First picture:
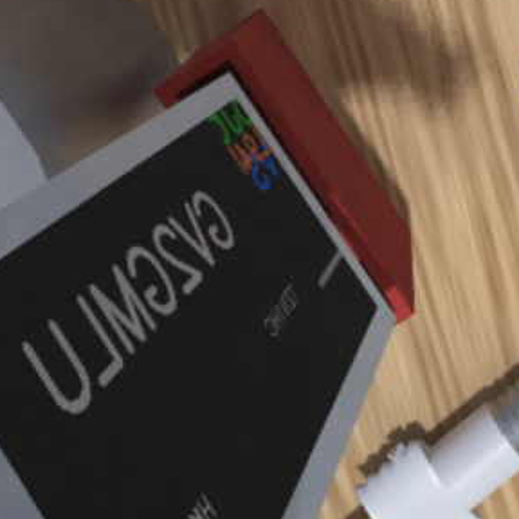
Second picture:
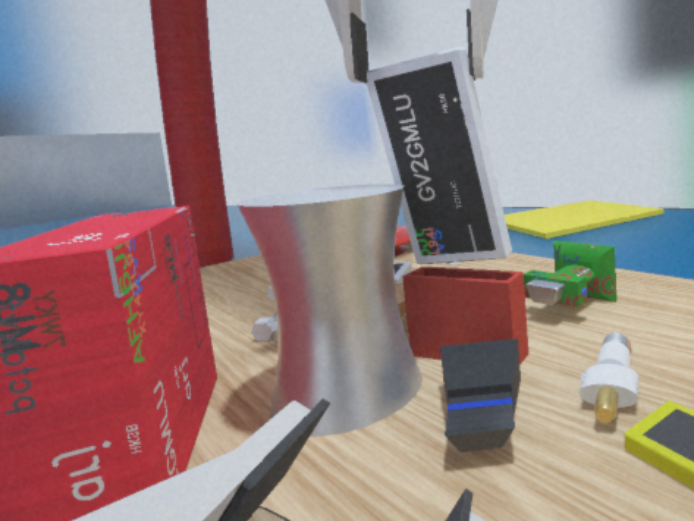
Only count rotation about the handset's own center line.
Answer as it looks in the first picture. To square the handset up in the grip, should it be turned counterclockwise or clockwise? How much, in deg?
Counterclockwise, 21°
